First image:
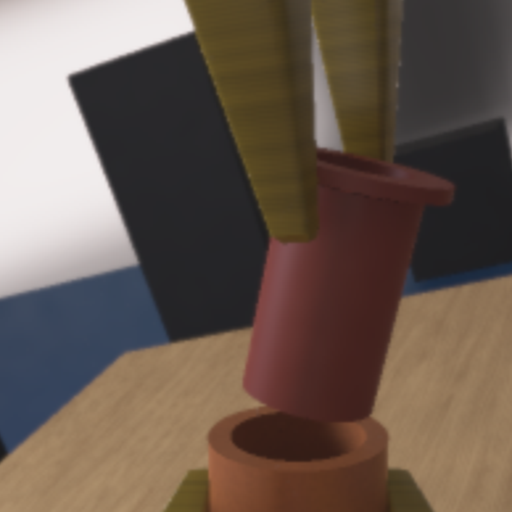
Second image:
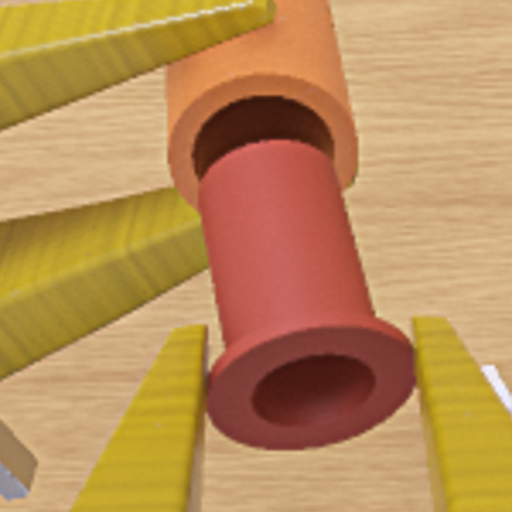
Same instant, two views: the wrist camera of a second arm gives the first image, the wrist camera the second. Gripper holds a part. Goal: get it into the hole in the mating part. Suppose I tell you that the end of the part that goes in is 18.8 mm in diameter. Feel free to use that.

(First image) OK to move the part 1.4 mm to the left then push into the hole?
No. Swing the part's tail end 12 degrees to the left, pivoting on its tip. Then make that move, and guide it straight in.
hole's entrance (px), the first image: (298, 434)
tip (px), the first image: (307, 395)
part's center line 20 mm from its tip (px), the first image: (338, 257)
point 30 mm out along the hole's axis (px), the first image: (298, 225)
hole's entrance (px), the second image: (263, 155)
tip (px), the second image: (268, 191)
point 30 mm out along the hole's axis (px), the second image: (280, 302)
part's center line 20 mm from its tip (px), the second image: (294, 309)
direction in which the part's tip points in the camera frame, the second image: [-0.18, -0.76, 0.62]
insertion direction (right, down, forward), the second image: [-0.09, -0.64, 0.76]
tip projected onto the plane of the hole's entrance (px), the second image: (265, 164)
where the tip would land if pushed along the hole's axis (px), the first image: (307, 435)
